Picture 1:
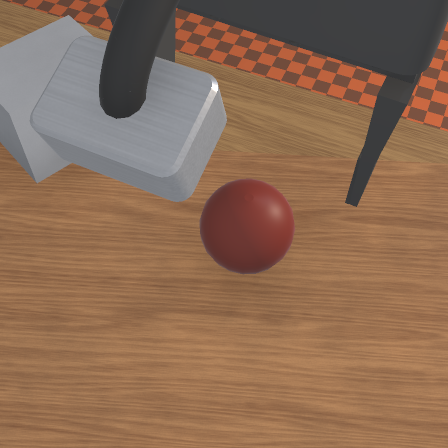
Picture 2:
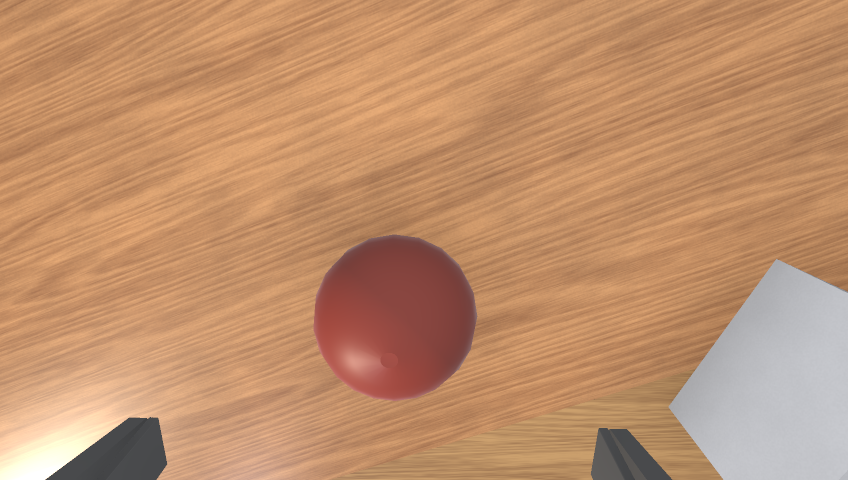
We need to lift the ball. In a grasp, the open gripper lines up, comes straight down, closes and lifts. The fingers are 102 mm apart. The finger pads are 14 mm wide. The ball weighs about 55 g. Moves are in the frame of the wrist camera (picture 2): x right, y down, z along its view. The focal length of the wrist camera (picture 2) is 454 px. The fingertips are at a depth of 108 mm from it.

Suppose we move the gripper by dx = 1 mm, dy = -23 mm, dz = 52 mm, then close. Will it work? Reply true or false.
true

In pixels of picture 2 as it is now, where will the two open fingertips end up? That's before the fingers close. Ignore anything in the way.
[253, 310] and [542, 316]

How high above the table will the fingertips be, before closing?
26 mm

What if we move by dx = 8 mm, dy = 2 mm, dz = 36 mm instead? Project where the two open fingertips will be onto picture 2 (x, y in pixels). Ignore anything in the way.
[255, 395] and [576, 402]

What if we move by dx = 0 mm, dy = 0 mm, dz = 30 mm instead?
[221, 396] and [556, 404]

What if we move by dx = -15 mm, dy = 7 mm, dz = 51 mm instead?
[205, 394] and [496, 401]
